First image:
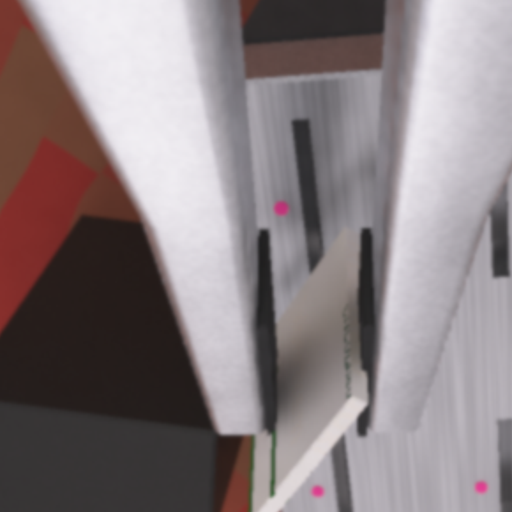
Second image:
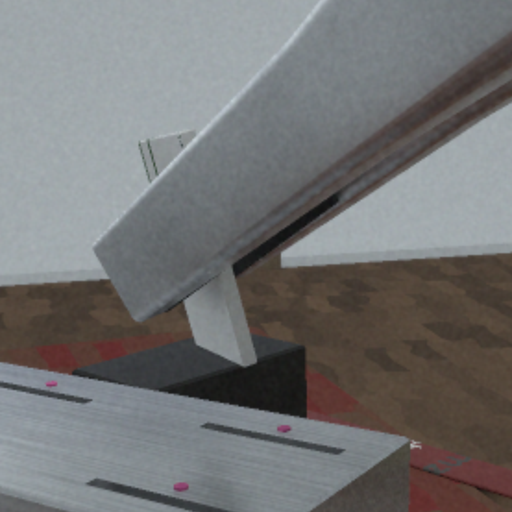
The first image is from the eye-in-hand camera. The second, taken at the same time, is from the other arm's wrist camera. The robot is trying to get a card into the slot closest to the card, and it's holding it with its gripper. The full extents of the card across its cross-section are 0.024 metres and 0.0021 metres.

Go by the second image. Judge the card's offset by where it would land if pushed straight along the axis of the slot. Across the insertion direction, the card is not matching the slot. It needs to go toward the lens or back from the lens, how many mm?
Toward the lens, 4.5 mm.
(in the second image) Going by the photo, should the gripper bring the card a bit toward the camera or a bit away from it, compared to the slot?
A bit toward the camera, 4.5 mm.
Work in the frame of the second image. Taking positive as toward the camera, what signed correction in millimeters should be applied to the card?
+4.5 mm
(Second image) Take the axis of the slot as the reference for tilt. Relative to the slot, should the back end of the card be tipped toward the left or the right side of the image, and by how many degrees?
Toward the right side, 13 degrees
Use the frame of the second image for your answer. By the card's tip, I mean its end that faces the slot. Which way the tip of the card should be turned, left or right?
It should be turned to the left.
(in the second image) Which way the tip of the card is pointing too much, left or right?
It points too much to the right.
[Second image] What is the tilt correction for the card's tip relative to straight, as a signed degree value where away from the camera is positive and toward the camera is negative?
+3°
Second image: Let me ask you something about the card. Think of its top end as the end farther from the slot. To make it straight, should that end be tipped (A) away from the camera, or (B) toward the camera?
B
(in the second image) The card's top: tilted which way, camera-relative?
Away from the camera.
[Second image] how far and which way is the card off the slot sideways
6.2 mm left
